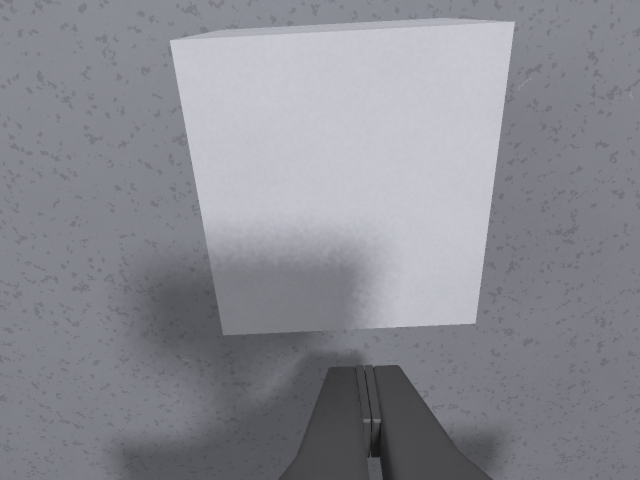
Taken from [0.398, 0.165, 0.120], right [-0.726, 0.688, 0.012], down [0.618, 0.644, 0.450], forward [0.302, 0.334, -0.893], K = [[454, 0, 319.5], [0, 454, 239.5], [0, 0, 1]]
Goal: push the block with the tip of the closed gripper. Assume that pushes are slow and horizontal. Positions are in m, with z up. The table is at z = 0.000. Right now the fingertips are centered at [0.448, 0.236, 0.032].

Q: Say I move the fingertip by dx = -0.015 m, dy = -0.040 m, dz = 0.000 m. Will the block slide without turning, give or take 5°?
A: No

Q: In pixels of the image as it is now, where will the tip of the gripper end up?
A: [293, 247]

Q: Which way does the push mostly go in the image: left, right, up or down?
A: up

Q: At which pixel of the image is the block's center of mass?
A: [339, 167]
